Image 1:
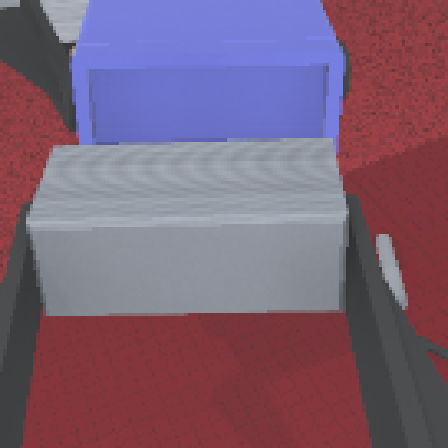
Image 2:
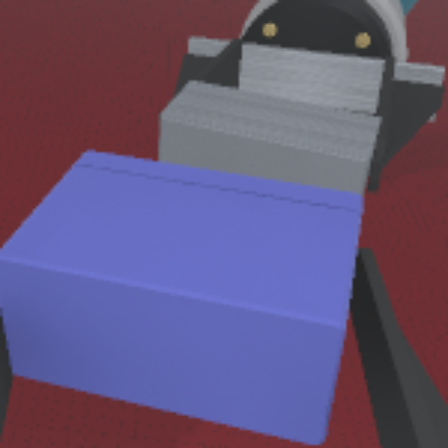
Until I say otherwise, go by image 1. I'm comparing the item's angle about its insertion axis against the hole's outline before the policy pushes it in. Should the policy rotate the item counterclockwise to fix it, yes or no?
No.
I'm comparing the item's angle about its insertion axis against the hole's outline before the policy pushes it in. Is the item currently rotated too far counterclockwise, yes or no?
Yes.
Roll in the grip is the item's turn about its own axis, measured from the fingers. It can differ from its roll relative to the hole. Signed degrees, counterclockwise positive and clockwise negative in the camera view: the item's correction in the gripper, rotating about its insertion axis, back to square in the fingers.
-2°
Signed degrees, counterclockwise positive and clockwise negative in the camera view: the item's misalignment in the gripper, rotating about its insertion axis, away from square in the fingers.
2°
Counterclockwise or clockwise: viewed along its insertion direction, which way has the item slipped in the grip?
It has slipped counterclockwise in the grip.
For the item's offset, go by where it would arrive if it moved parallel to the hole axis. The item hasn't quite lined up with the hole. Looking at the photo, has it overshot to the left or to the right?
It has overshot to the left.
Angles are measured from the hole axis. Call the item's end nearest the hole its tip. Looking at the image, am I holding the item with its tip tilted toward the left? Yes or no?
No
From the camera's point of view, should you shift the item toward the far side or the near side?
The near side
